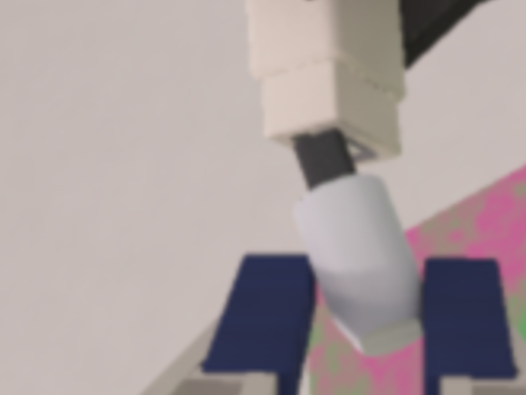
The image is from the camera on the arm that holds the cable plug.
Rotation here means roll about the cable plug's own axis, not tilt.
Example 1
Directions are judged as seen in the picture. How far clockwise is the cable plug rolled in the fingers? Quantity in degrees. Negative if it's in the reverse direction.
-5

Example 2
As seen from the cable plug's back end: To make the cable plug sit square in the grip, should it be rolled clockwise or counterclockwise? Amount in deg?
Clockwise, 5 degrees
